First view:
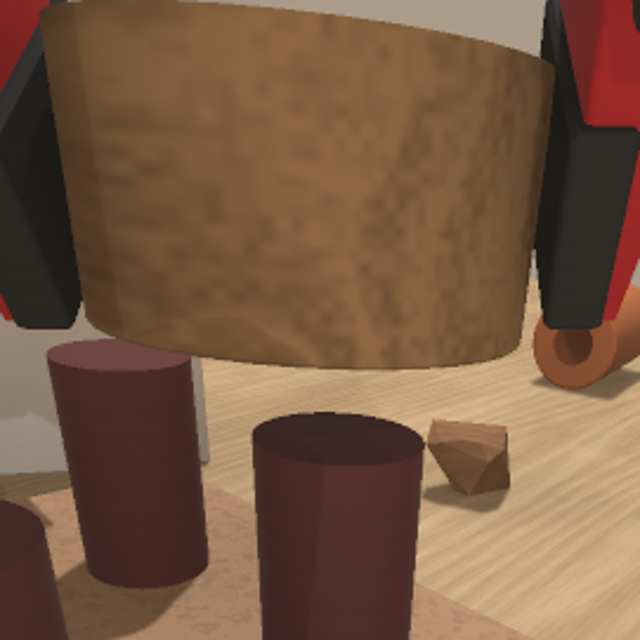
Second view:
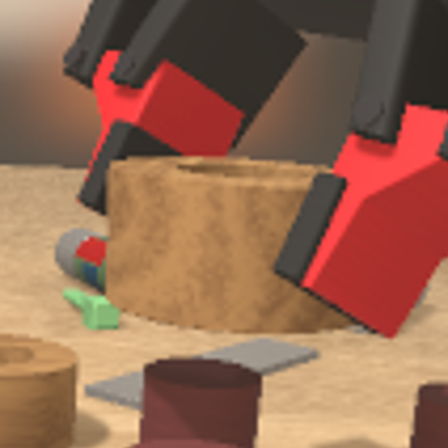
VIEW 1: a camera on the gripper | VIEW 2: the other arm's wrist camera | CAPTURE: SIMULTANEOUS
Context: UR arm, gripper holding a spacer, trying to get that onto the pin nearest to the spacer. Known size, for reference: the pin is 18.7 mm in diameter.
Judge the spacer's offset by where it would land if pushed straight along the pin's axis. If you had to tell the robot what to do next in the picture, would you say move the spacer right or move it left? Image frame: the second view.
I'd say move it left.

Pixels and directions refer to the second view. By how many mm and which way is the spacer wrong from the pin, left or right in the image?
4 mm right
